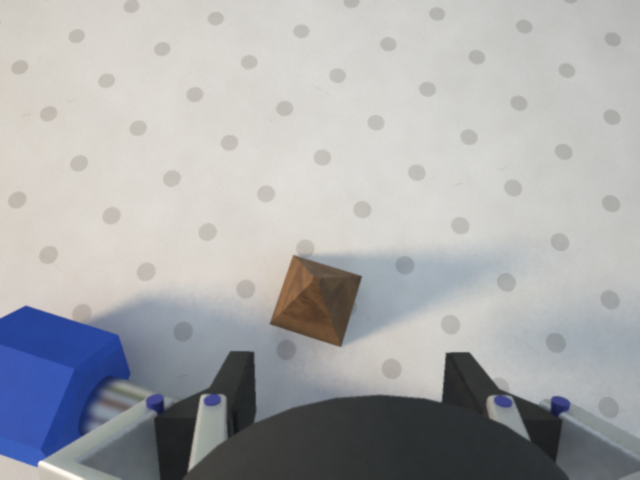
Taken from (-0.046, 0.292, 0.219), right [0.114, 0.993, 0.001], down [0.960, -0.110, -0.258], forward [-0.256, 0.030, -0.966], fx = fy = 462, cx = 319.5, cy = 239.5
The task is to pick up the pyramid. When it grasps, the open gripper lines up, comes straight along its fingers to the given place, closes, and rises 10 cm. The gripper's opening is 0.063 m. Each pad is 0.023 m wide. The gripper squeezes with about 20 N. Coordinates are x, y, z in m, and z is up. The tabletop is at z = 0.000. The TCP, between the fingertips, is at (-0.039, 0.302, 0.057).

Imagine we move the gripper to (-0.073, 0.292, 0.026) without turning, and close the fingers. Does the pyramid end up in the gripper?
Yes.
